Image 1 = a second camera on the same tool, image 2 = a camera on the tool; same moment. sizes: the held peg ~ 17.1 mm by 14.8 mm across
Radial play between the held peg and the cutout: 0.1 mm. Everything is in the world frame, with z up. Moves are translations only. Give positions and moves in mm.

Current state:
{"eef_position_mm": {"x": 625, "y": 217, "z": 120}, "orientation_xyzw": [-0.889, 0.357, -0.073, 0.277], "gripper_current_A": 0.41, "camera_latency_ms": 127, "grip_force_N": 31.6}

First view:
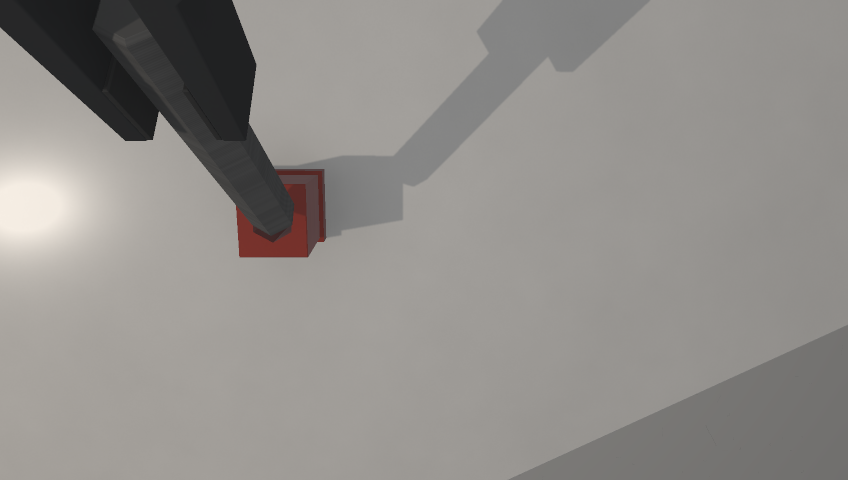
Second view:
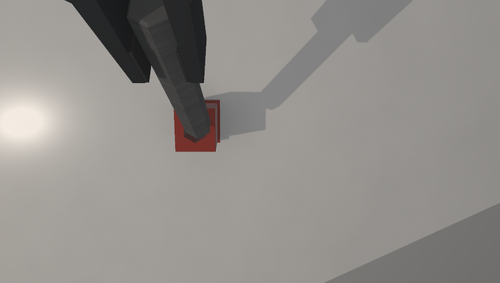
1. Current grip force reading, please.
31.6 N
